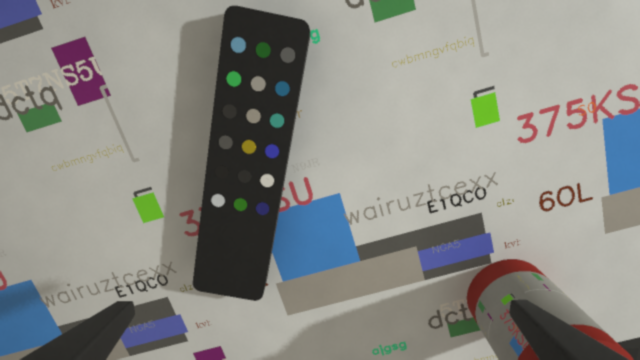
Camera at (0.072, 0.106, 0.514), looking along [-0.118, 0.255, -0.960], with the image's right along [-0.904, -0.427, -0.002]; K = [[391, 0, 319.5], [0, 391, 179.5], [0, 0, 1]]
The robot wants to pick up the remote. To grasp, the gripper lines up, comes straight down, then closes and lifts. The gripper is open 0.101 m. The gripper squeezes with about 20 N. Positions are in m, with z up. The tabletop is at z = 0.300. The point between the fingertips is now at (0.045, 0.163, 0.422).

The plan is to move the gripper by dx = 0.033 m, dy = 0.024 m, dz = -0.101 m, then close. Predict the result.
The fingers miss it, and close on air.

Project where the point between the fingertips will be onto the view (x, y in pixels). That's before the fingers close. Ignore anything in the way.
(244, 205)

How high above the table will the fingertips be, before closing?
0.021 m

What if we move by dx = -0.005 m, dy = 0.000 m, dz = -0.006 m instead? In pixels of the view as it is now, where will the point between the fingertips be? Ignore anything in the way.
(337, 300)

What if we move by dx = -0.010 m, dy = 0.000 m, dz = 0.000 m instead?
(355, 321)

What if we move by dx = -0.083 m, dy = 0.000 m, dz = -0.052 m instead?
(498, 306)

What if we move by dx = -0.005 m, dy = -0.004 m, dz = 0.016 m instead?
(350, 342)
